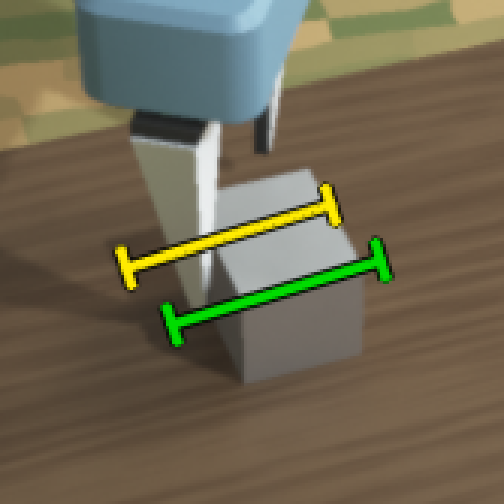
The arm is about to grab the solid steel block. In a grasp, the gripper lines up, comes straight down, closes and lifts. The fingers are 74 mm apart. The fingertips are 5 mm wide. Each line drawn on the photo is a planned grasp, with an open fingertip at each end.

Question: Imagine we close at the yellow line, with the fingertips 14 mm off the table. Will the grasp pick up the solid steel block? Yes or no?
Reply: No
